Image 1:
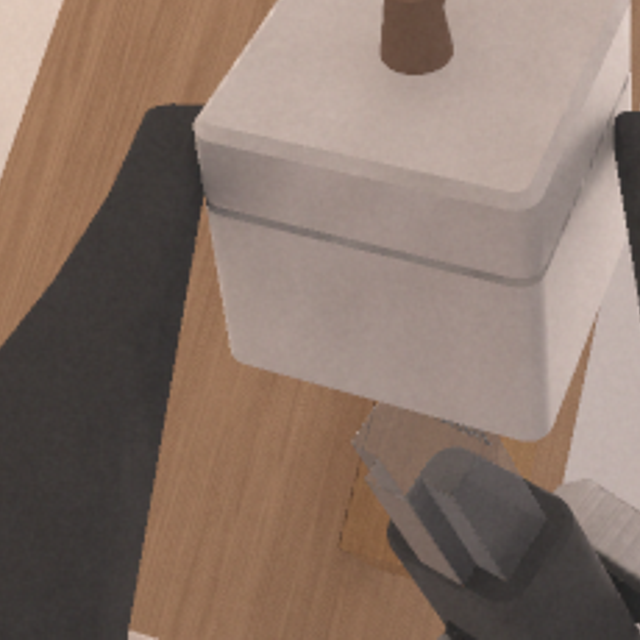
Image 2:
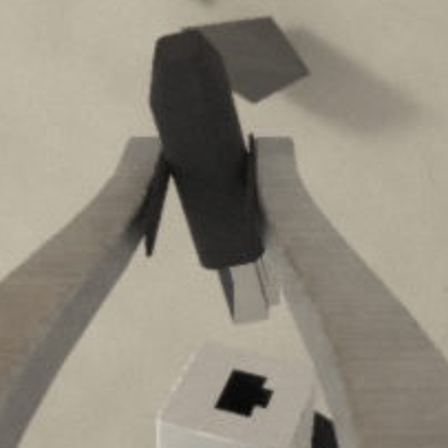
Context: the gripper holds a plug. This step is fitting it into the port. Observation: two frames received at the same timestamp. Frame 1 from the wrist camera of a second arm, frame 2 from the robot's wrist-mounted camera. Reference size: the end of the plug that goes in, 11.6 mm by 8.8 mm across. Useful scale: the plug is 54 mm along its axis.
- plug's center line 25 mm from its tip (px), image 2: [220, 194]

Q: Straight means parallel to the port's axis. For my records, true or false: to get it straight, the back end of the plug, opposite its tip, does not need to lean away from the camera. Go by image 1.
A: True

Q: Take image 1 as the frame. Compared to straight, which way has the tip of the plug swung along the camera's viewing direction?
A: Toward the camera

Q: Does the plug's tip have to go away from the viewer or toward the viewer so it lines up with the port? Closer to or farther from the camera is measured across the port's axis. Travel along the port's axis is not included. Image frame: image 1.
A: toward

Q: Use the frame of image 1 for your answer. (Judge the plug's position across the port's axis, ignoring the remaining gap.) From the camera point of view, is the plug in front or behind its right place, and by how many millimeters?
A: Behind, 1 mm
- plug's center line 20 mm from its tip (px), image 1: [493, 550]
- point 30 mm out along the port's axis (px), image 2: [250, 257]

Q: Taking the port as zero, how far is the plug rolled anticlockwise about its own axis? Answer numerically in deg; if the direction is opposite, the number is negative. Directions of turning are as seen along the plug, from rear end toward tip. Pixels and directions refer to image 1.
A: 17
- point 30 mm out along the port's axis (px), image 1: [457, 527]
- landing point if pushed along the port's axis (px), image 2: [245, 384]
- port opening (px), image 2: [241, 392]
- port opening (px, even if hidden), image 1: [436, 284]
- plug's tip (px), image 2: [251, 301]
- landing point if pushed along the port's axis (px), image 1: [406, 277]

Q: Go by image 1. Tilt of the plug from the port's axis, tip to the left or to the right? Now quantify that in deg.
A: 16 degrees left
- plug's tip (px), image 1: [421, 436]

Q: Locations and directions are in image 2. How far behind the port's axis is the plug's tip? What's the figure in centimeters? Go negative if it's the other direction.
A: 0.2

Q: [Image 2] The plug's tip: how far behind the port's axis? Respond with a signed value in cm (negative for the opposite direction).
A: 0.2
